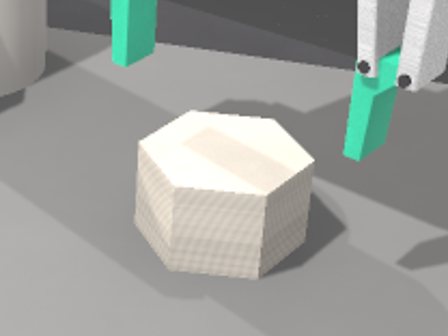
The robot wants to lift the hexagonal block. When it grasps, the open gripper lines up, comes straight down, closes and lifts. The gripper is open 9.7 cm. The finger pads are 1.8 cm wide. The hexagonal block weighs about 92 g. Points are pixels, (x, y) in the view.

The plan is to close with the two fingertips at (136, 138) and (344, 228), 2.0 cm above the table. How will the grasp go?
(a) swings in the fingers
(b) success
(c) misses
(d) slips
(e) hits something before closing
b
